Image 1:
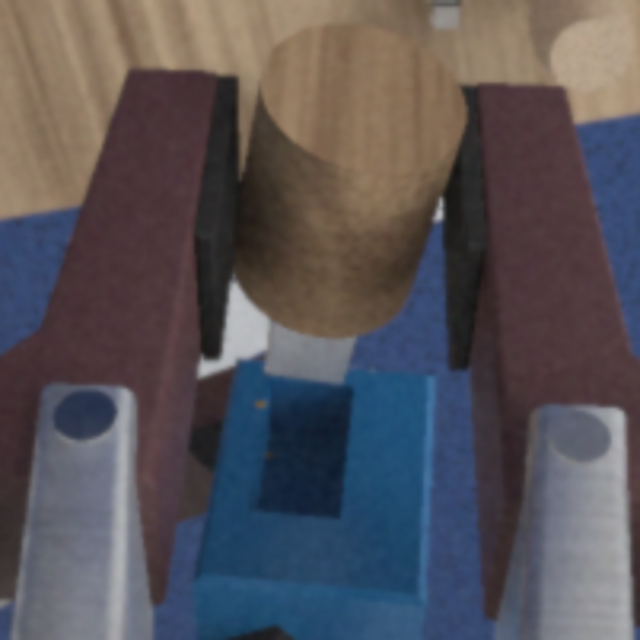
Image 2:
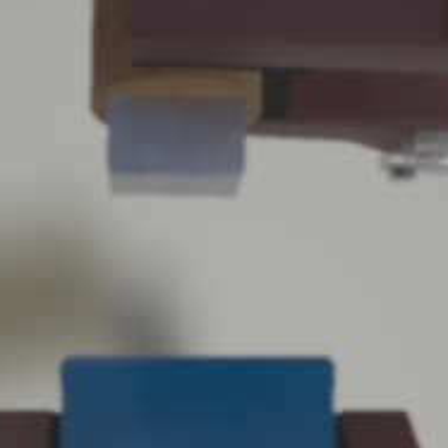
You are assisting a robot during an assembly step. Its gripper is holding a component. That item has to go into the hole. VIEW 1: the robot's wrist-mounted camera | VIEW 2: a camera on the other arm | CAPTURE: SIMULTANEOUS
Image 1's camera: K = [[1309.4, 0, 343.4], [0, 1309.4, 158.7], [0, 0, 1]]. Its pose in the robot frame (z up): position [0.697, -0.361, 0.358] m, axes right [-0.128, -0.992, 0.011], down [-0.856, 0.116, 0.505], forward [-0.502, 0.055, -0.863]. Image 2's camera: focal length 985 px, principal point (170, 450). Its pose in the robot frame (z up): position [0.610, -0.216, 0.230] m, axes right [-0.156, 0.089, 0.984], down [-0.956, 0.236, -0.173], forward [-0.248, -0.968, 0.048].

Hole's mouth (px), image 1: (303, 445)
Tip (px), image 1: (306, 320)
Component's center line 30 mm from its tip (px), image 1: (359, 112)
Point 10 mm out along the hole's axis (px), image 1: (304, 391)
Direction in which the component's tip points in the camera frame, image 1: [-0.19, 0.74, 0.65]
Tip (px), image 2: (174, 185)
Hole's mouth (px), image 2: (174, 356)
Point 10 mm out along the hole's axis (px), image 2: (174, 279)
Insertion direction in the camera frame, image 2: [0.00, 1.00, 0.08]
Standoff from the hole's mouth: 0.022 m
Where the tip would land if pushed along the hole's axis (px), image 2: (175, 356)
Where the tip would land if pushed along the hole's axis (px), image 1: (303, 445)
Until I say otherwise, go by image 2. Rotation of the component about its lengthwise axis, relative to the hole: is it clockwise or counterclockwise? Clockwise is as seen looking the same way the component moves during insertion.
Counterclockwise
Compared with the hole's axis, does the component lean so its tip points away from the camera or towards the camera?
Towards
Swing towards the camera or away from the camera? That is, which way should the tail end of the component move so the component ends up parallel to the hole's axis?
Towards
